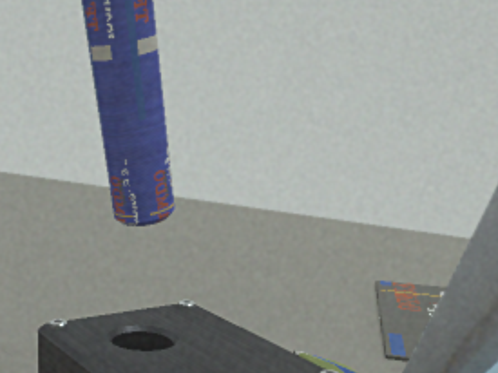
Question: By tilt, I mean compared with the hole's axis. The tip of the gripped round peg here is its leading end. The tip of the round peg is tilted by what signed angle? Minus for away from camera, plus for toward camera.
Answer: -7°
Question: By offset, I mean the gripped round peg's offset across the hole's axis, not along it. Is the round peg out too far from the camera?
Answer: Yes
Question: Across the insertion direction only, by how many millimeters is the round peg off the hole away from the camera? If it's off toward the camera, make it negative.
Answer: +15.5 mm
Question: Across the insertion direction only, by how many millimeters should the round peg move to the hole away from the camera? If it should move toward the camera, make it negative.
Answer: -15.5 mm
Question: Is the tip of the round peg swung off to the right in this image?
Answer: Yes.
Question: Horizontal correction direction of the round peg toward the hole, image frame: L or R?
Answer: R
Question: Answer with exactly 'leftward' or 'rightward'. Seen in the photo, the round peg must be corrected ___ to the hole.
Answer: rightward
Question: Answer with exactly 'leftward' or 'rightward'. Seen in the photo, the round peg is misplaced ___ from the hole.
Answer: leftward
